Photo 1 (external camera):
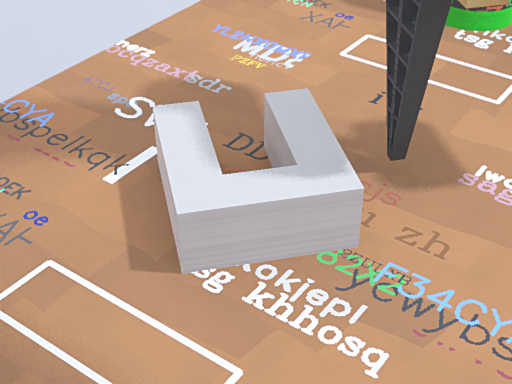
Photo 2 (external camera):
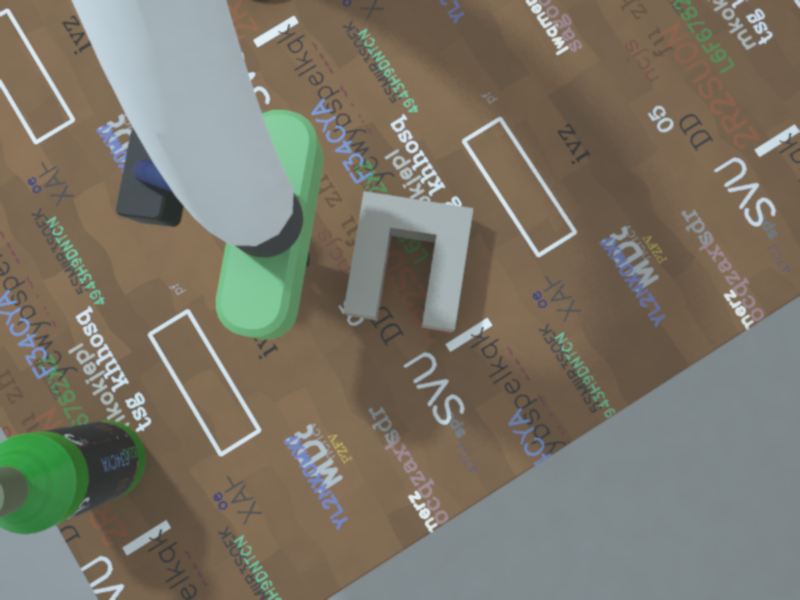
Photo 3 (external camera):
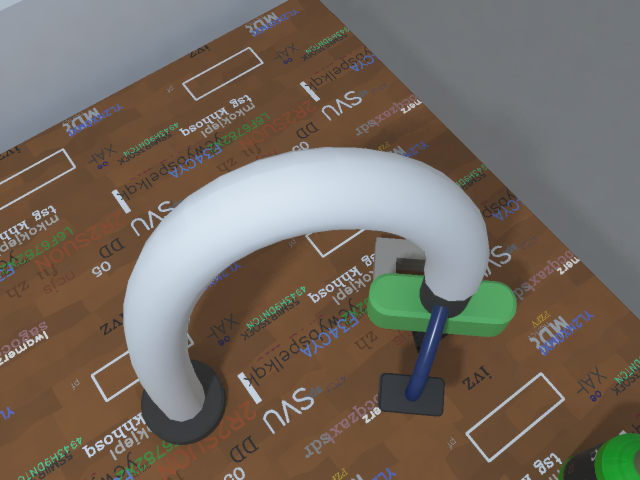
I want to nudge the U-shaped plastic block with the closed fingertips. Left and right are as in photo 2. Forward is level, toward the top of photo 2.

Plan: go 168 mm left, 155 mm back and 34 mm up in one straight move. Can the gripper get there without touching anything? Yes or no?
No
